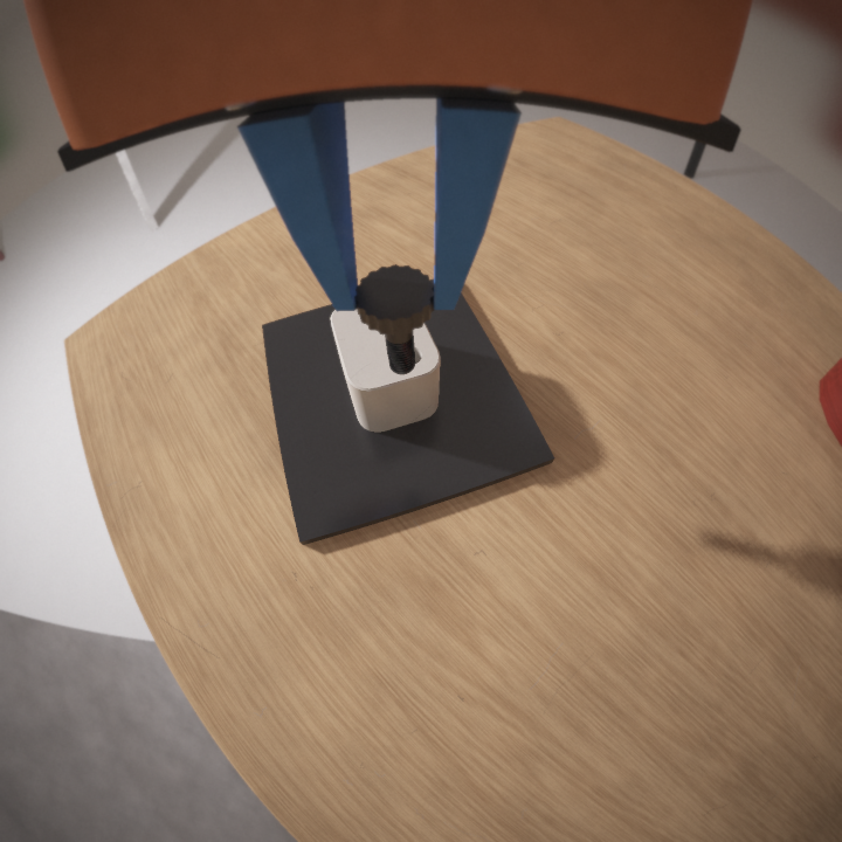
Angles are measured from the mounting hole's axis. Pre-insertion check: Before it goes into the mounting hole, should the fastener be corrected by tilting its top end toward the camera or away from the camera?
Its top end should be tilted 3° away from the camera.
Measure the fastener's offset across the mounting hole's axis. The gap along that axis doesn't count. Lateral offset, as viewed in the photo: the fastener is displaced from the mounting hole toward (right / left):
Left
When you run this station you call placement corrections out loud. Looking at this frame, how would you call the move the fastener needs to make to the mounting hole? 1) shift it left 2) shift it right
2
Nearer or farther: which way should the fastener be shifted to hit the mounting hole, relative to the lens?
Farther
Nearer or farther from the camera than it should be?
nearer
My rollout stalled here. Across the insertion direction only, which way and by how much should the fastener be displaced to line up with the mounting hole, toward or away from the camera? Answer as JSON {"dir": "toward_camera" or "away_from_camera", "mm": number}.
{"dir": "away_from_camera", "mm": 24.5}
